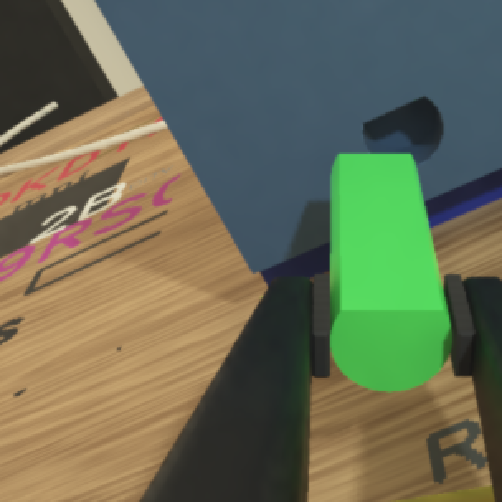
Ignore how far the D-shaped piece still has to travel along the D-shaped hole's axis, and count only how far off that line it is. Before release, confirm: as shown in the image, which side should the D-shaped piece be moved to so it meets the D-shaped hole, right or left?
Right
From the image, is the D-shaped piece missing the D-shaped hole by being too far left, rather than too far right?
Yes
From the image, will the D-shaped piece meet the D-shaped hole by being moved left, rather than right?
No
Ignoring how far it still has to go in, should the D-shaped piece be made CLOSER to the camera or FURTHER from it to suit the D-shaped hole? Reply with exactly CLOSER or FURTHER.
CLOSER
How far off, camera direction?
1.6 mm too far from the camera.
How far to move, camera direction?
1.6 mm toward the camera.
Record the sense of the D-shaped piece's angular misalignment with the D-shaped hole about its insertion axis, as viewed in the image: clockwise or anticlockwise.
clockwise
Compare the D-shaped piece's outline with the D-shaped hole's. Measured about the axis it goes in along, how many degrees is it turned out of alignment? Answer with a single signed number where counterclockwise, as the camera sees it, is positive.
-25 degrees
